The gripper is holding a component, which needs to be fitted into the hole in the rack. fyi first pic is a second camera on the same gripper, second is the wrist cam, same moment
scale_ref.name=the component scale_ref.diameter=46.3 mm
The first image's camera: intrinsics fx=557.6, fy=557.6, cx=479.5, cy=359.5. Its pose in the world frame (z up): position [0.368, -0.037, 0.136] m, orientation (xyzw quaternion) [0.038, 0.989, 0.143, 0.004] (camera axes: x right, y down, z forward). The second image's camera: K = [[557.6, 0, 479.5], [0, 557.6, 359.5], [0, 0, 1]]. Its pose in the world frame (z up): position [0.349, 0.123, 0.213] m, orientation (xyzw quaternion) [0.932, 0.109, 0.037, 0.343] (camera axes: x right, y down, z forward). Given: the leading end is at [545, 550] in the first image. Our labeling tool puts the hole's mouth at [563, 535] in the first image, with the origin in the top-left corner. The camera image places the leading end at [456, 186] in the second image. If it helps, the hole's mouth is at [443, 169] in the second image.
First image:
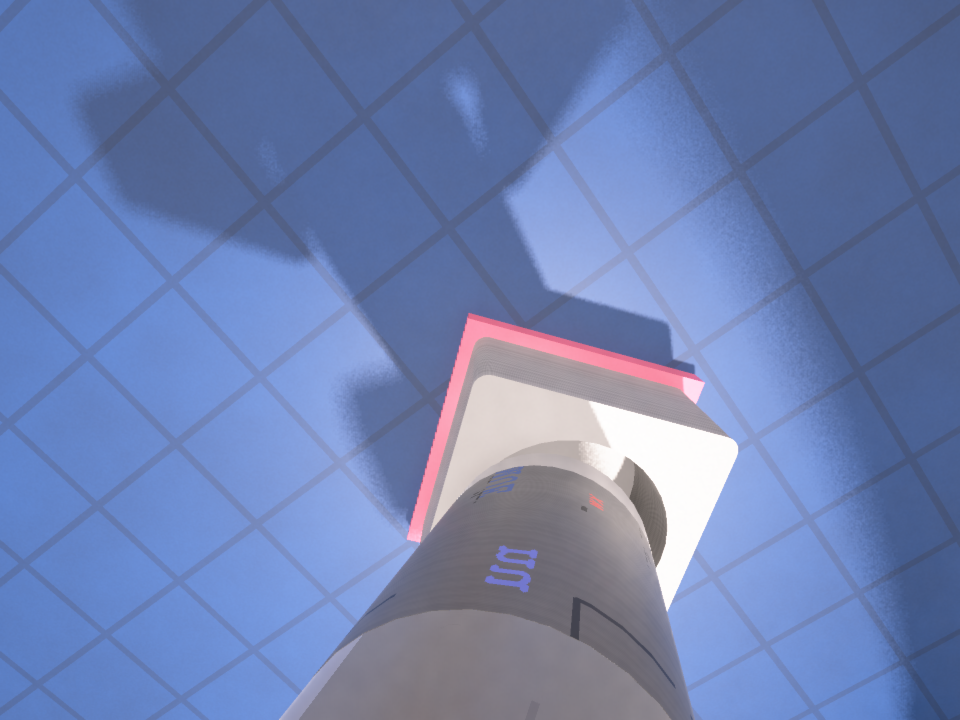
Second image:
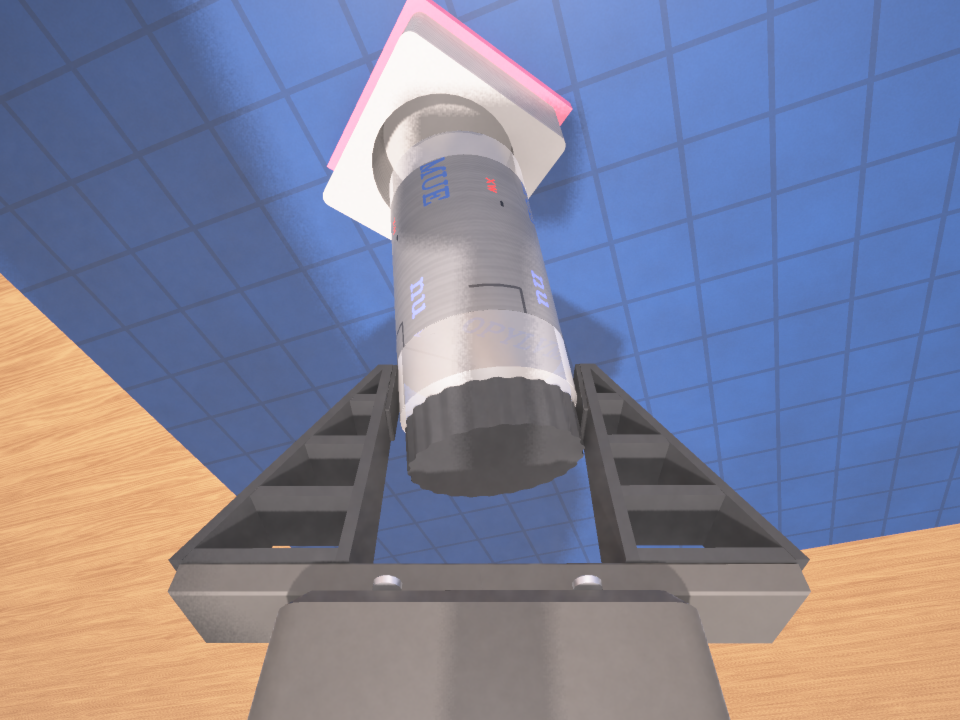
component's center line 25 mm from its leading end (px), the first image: [534, 601]
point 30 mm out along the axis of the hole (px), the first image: [585, 626]
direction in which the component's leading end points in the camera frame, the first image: [0.20, -0.05, 0.98]
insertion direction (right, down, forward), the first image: [0.00, -0.28, 0.96]
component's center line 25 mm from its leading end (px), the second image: [463, 236]
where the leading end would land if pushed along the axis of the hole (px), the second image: [456, 177]
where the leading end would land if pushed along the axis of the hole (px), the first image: [541, 531]

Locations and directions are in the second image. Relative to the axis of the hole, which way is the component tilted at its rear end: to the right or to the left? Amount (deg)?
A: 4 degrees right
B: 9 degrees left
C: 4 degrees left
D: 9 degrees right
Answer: D

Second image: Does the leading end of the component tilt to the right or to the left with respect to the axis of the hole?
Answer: left

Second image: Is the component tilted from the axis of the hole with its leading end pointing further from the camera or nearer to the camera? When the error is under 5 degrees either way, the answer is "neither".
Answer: nearer

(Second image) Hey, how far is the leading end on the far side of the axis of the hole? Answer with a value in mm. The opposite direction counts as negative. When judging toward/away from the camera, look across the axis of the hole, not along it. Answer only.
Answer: +2.2

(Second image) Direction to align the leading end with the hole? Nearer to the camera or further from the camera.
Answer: nearer

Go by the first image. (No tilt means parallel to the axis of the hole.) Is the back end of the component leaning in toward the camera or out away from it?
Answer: toward

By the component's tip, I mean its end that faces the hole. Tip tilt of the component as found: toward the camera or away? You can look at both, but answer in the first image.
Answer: As found, the tip is tilted 16° away from the camera.
